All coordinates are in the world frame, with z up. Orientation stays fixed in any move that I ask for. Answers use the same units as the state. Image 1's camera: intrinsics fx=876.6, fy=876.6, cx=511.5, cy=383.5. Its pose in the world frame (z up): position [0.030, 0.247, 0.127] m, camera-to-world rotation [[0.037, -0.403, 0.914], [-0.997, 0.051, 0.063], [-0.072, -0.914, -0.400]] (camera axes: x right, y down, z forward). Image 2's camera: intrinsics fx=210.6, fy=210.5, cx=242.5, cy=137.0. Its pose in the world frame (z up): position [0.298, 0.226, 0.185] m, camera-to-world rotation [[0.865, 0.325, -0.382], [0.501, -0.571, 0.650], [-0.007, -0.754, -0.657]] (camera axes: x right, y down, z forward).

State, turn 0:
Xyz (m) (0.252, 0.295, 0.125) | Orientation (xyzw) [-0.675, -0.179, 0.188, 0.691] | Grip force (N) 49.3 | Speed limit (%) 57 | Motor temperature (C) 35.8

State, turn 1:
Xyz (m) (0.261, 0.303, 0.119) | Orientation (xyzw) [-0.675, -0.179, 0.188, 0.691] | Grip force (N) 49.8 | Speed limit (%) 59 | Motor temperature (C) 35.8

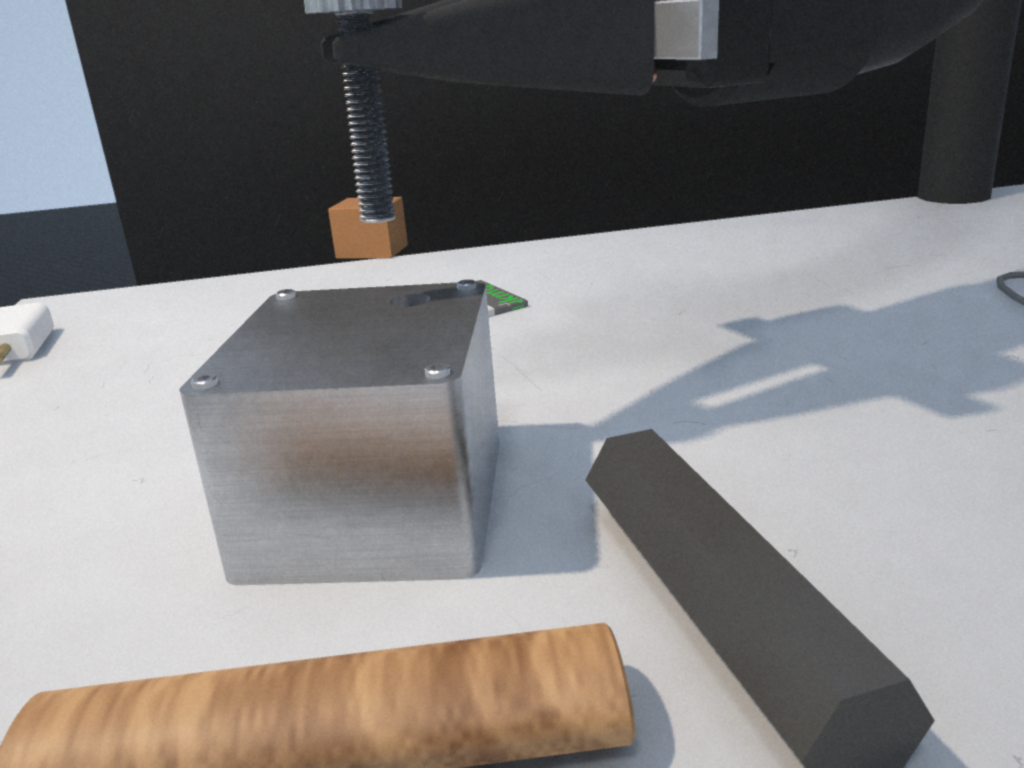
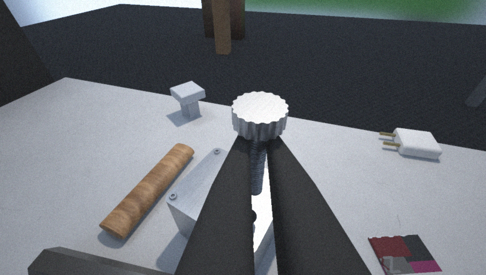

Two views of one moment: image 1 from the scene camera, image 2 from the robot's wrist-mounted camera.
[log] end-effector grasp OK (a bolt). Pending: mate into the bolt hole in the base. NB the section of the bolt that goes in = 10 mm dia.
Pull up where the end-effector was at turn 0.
(0.252, 0.295, 0.125)
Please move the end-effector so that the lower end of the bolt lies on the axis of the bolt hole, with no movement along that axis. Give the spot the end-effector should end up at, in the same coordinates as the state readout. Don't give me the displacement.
(0.260, 0.297, 0.119)
